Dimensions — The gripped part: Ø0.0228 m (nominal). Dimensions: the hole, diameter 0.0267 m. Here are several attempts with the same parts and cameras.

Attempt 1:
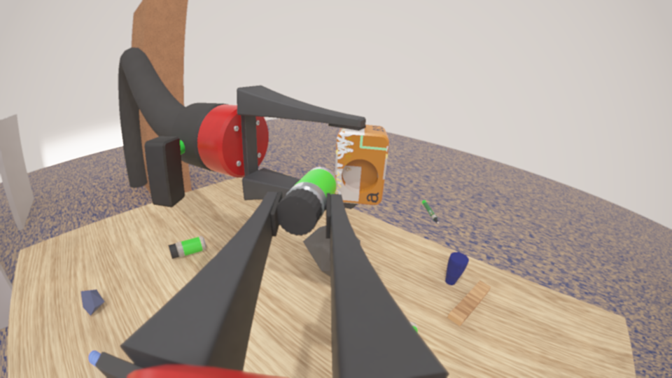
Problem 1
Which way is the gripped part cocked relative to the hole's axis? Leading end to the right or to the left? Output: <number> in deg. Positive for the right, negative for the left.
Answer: 5
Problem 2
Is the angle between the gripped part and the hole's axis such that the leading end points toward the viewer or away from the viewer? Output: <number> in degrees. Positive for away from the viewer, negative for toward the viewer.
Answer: 5

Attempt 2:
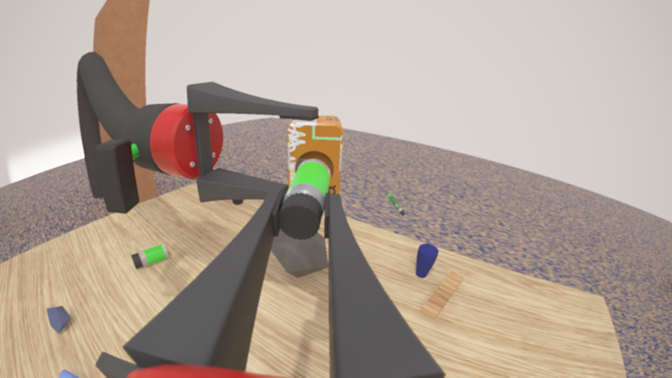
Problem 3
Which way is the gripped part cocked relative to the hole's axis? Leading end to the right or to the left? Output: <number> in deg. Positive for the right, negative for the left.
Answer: 5
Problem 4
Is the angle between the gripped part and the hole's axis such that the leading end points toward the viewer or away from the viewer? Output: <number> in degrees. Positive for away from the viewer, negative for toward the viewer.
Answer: -5

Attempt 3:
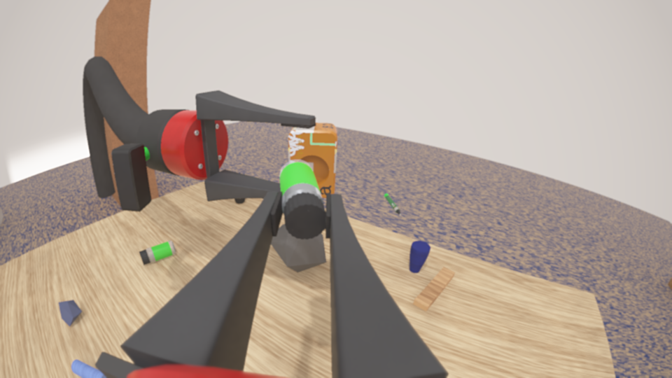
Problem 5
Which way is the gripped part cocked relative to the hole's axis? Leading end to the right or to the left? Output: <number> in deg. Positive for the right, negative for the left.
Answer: -11
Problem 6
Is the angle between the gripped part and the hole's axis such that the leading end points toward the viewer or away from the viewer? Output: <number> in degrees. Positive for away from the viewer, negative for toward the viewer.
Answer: -1

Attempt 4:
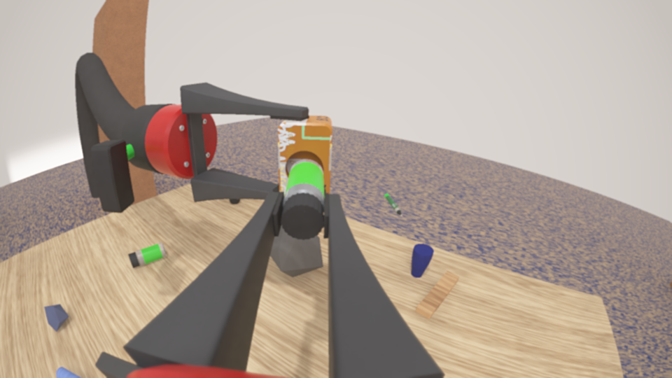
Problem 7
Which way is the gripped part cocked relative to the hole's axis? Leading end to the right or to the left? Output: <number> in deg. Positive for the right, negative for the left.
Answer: -3
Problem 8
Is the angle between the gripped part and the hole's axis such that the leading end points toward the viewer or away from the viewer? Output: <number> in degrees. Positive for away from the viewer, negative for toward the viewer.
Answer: -3

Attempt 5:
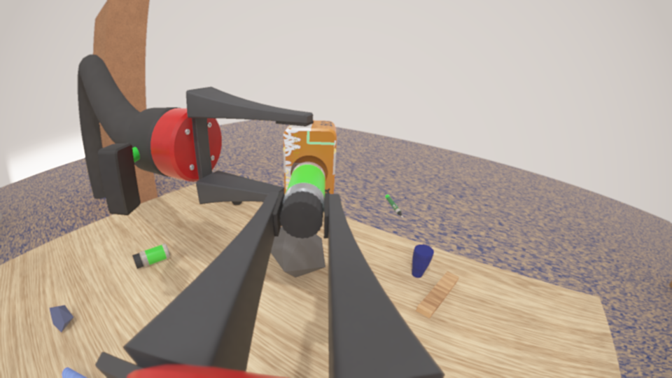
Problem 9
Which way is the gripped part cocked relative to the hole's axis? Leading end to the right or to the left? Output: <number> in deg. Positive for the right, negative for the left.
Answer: 0
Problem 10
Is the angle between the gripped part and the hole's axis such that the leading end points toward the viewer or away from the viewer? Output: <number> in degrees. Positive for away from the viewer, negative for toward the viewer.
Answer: 0

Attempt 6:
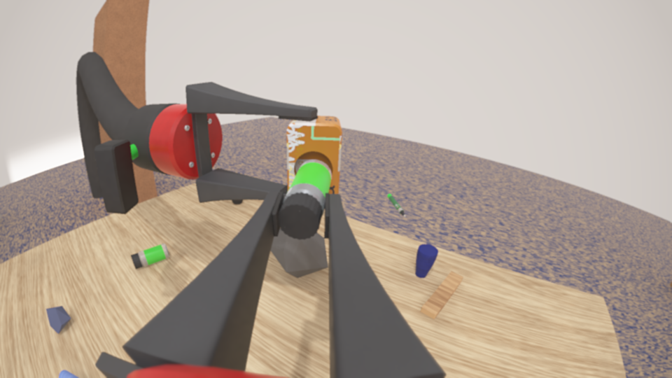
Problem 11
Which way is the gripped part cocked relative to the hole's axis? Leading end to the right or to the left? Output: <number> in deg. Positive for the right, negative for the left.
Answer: 6
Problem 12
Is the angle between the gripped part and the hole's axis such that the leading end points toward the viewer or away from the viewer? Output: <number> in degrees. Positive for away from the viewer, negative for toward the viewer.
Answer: -4
